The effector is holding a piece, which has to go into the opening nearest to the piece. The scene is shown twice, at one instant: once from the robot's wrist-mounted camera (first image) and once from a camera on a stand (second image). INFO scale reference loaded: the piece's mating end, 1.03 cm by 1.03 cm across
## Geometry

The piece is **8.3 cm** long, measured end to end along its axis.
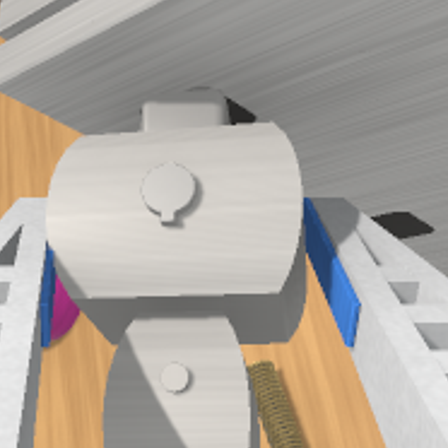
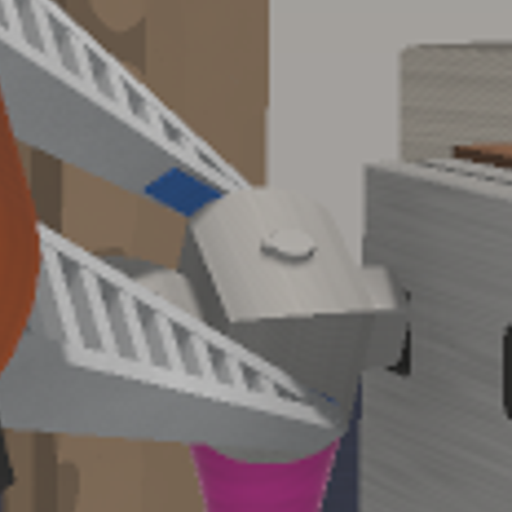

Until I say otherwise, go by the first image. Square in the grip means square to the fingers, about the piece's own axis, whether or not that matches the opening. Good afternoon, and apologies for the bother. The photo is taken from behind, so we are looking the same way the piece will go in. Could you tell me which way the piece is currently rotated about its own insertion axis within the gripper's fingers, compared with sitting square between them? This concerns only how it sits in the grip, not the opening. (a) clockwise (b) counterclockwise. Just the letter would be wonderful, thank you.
b
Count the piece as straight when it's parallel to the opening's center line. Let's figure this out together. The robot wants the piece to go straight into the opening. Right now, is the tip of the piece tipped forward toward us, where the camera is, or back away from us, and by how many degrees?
Back away from us, 2 degrees.
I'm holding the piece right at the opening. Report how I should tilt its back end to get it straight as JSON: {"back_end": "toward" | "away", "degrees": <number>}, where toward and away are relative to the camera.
{"back_end": "away", "degrees": 2}
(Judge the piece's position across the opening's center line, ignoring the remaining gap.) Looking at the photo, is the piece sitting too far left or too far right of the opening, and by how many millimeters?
Too far left, 1.3 mm
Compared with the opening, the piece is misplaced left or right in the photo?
Left
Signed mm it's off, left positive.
1.3 mm
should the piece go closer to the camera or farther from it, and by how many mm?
farther from the camera, 1.7 mm
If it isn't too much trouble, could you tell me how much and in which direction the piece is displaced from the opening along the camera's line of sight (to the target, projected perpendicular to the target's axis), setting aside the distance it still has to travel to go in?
1.7 mm toward the camera
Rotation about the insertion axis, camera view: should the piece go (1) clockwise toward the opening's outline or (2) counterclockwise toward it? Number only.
2
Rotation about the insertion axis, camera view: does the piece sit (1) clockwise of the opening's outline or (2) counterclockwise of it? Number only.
1
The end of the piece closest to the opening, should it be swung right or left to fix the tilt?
It should be swung right.
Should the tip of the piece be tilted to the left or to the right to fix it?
The tip should be tilted to the right.
